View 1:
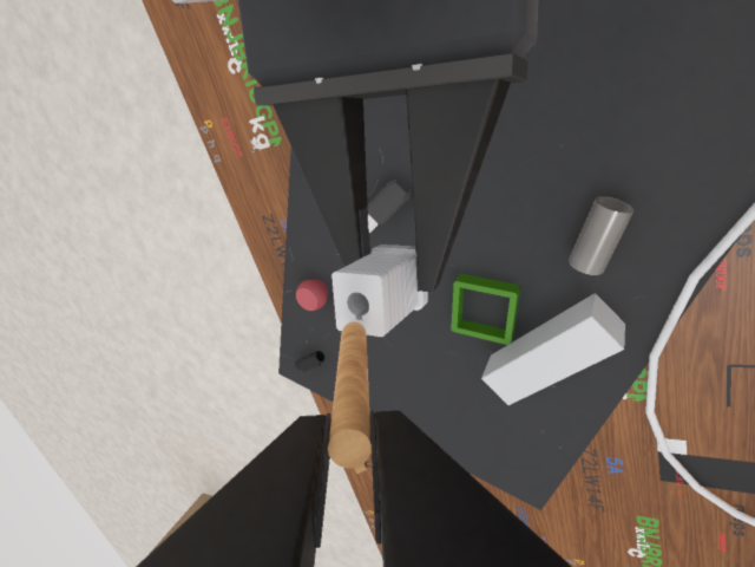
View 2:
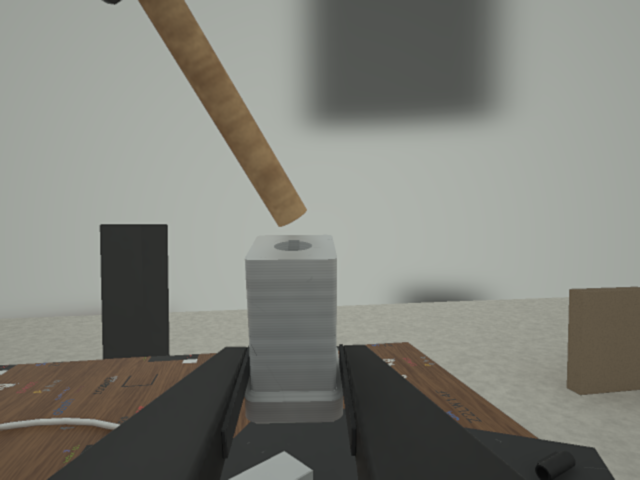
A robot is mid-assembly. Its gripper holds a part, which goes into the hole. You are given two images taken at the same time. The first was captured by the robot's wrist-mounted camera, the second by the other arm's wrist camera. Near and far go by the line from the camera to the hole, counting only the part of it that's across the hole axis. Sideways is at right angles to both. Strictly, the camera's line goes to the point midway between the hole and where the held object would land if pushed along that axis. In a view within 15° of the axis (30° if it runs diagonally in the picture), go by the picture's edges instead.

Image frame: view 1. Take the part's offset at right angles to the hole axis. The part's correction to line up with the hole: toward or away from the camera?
Toward
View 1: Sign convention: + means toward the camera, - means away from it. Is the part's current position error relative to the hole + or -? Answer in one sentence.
The error is -.
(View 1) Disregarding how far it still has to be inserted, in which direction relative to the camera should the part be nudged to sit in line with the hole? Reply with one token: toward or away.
toward
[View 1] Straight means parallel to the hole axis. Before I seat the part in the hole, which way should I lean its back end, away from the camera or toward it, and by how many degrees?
Away from the camera, by 26 degrees.
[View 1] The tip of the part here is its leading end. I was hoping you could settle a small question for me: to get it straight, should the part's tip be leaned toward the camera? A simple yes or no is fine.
Yes
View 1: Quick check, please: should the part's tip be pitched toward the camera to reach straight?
Yes
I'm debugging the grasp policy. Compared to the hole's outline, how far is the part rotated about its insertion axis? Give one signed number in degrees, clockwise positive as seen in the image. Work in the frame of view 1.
-22°
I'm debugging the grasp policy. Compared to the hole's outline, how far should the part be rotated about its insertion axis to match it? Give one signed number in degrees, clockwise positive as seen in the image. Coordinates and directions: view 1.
22°
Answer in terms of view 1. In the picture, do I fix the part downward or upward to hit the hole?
Fix it upward in the picture.
